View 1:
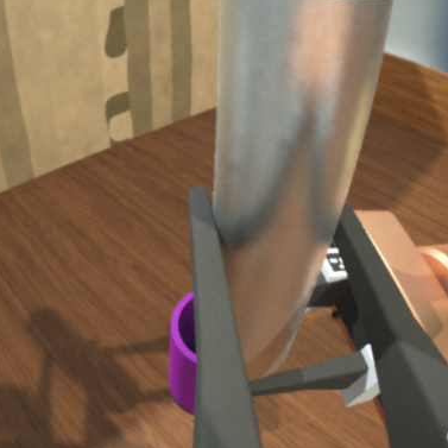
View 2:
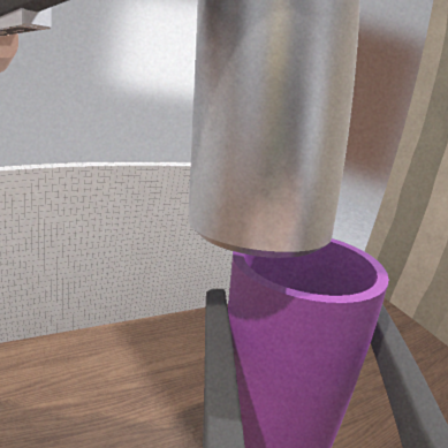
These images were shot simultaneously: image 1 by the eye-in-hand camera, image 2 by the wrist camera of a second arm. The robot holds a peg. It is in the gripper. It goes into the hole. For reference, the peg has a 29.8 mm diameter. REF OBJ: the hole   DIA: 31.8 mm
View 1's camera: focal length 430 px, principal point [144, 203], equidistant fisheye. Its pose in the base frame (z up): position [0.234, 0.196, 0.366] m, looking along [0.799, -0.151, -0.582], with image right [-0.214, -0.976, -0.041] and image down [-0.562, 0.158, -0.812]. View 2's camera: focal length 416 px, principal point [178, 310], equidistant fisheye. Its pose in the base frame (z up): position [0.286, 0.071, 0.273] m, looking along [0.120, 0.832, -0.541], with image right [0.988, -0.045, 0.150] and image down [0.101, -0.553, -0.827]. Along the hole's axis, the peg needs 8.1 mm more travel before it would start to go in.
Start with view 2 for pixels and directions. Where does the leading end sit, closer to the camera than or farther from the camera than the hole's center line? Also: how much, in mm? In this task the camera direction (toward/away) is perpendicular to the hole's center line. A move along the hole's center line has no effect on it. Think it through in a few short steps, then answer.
View 2: leading end at [259, 232], hole at [311, 261]
View 1: leading end at [245, 343], hole at [219, 324]
Let g be the gap along the axis, d the offset away from view 2's camera, and s the offset to the right in view 2
s ≈ -12.2 mm
In view 2 it looks 3.8 mm out along the axis: 0.92 g + 0.4 d + 0.03 s = 3.8
In view 1 it looks 10.2 mm across the axis (right is positive): -0.99 d - 0.16 s = 10.2
Solving: g = 8.2 mm, d = -8.3 mm
Answer: Closer, 8.3 mm

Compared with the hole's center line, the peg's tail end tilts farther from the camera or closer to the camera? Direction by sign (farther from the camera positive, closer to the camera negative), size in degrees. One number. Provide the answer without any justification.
2

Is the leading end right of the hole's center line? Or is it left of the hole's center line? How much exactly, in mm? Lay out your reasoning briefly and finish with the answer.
Leading end at [259, 232], hole at [311, 261]
Gap along the axis ≈ 8.1 mm
Pushed straight in, it lands at [255, 267]
Its miss has a component of 54.4 px left
Scale that way ≈ 4.45 px/mm
Offset = 54.4 / 4.45 = 12.2 mm
Answer: Left, 12.2 mm

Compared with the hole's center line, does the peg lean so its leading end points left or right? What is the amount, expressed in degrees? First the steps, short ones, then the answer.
Leading end at [259, 232]
30 mm back along its center line: [273, 86]
If it were straight, that would be at [271, 86]
The difference has a component of 1.2 px right
At about 5.34 px/mm, that's 1.2 / 5.34 = 0.2 mm
Its tail end leans asin(0.2 / 30) = 0° that way
Answer: 0 degrees
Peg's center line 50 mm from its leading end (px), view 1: [267, 250]
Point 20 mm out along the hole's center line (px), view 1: [225, 295]
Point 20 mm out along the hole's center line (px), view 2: [324, 177]
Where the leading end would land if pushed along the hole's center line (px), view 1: [242, 354]
